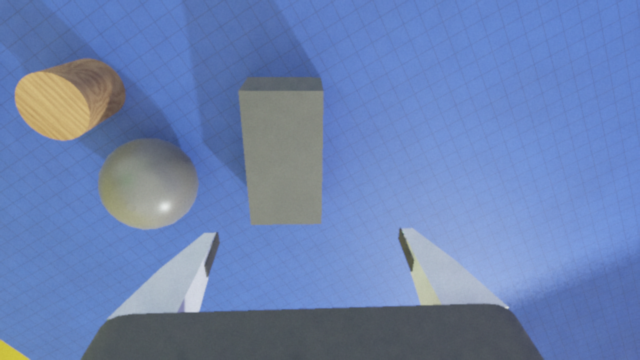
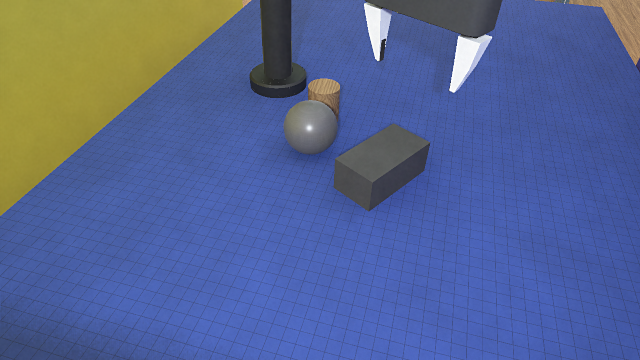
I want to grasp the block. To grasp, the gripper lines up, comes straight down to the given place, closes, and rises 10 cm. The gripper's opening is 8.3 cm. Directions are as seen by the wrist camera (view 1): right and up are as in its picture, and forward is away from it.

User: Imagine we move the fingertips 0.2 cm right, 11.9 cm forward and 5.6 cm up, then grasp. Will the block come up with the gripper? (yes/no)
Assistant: no
